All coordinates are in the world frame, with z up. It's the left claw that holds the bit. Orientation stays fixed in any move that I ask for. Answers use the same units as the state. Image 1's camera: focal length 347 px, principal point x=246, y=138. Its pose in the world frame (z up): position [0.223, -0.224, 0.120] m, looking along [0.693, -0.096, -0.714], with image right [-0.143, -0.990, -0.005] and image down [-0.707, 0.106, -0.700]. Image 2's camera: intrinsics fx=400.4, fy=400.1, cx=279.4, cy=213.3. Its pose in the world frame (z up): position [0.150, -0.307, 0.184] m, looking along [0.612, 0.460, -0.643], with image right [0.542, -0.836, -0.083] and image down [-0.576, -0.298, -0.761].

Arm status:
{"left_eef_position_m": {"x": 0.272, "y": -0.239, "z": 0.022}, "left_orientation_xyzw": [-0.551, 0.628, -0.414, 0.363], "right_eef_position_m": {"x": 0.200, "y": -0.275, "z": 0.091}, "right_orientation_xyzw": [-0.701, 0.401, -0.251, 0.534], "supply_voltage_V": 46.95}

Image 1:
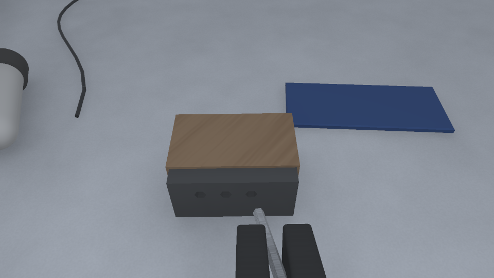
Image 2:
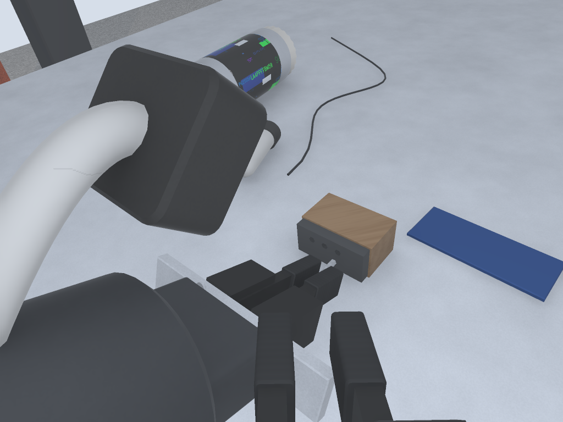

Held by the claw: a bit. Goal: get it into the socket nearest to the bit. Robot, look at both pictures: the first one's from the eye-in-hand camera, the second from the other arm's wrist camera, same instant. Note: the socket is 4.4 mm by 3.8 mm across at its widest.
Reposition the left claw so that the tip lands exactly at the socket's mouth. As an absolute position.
{"x": 0.280, "y": -0.238, "z": 0.022}
